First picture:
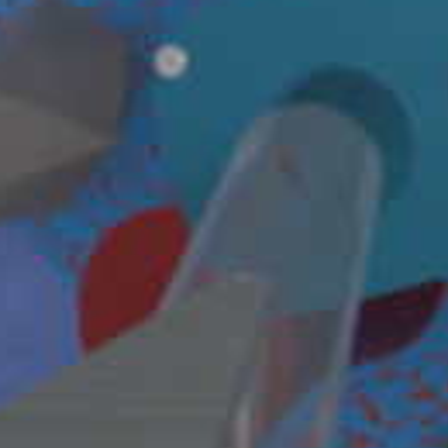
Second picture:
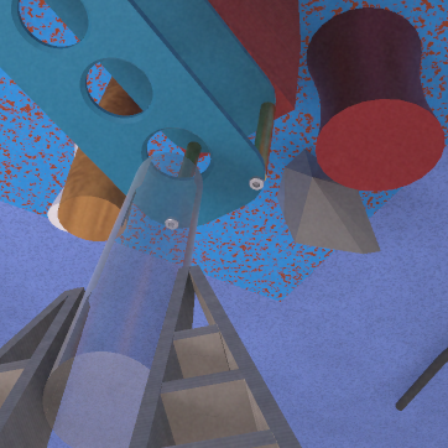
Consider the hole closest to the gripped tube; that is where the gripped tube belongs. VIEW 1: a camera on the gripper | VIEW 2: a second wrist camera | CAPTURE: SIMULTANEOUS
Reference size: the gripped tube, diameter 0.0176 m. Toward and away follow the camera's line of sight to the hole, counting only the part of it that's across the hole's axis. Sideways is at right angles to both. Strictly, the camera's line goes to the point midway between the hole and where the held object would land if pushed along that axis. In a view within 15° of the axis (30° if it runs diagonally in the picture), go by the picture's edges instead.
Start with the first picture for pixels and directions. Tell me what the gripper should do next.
Tilt the gripped tube's tail end 17° toward the top of the picture and 10° further from the camera, pivoting on its tip. Move the gripped tube 1.7 mm toward the top of the picture and 1.0 mm further from the camera. Then guide it straight in.
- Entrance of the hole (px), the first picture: x=336, y=144
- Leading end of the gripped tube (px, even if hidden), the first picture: x=307, y=171
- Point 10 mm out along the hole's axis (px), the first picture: x=305, y=157
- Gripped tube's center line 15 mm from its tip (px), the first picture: x=290, y=223
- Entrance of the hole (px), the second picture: x=177, y=157
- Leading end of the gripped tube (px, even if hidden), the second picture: x=169, y=183
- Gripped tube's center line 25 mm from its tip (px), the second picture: x=156, y=225
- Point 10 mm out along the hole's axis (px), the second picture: x=169, y=180
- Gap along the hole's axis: 13.1 mm
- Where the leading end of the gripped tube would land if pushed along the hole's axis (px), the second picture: x=179, y=152
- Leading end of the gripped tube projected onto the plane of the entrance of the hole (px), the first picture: x=348, y=153
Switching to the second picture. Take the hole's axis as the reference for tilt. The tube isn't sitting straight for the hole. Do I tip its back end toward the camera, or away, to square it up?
Away
